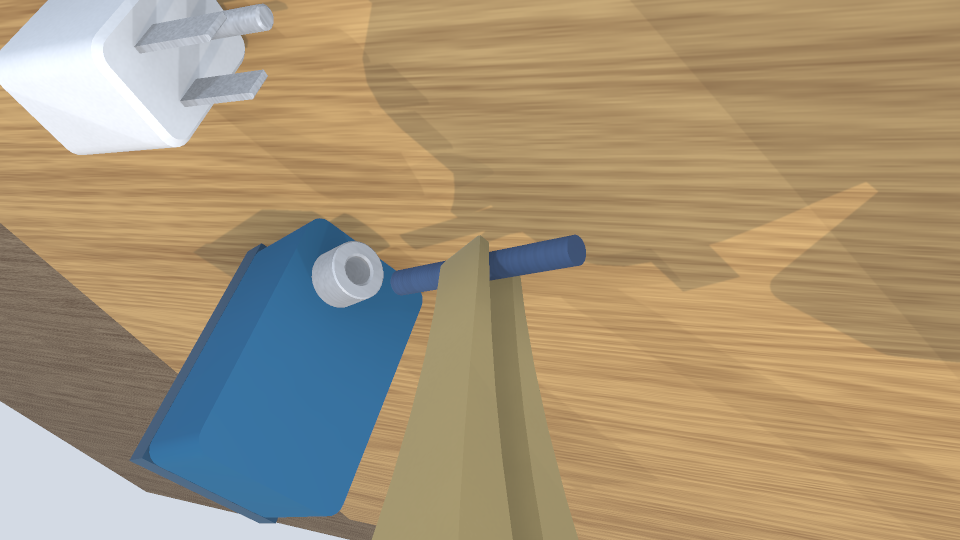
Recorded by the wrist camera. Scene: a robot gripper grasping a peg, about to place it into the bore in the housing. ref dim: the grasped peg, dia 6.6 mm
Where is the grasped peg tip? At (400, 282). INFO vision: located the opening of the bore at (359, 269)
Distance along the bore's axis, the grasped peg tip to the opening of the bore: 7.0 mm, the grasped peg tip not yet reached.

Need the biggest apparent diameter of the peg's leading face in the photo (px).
25

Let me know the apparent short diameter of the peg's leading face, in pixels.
19

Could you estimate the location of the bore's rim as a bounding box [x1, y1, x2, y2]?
[346, 255, 371, 283]

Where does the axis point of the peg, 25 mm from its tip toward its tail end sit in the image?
(469, 269)

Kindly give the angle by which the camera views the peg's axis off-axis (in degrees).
42

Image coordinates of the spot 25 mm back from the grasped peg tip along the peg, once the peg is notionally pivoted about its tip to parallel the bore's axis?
(461, 258)

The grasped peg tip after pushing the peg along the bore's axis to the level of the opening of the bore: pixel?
(385, 288)

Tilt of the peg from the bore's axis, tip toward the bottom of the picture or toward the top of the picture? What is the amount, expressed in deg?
8° up

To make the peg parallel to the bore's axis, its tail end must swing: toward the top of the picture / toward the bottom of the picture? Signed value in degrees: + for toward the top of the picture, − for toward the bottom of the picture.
8

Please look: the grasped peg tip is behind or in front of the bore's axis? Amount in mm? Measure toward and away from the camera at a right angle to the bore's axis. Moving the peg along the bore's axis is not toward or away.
5.3 mm behind

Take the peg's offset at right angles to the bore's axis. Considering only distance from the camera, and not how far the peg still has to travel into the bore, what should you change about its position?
Move it closer to the camera

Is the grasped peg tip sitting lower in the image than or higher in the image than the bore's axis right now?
lower

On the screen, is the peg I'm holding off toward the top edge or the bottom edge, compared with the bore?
bottom
